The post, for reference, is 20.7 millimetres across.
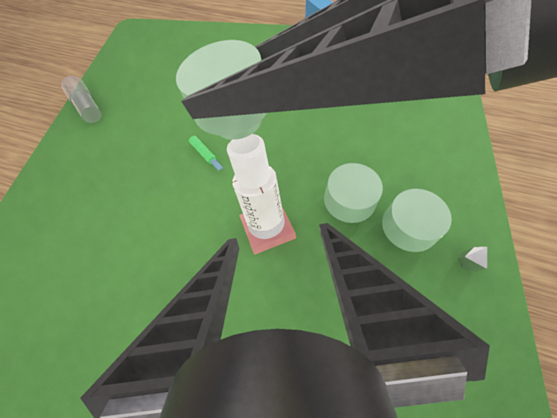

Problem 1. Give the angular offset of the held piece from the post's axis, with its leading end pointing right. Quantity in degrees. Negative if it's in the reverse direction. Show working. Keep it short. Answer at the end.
Leading end at (238, 121)
30 mm back along its center line: (218, 69)
If it were straight, that would be at (223, 63)
The difference has a component of 5.8 px left
At about 2.34 px/mm, that's 5.8 / 2.34 = 2.5 mm
Its back end leans asin(2.5 / 30) = 5° that way, so its leading end points right
Final answer: 5

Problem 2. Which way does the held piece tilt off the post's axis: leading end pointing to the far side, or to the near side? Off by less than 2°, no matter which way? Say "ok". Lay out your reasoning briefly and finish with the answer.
If it were straight, the held piece would be seen about 56° from end-on
It's seen about 48° from end-on
Its back end leans 56 - 48 = 8° to the near side, so its leading end points to the far side
Final answer: Far side

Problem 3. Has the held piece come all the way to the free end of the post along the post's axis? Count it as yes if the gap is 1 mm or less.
No

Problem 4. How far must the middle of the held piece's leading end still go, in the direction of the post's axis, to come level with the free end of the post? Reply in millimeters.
12.6 mm

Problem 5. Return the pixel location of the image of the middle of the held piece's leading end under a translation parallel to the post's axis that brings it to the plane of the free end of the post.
(243, 140)

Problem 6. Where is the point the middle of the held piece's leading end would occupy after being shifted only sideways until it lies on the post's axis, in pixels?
(239, 124)

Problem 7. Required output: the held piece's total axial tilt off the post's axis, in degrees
9°
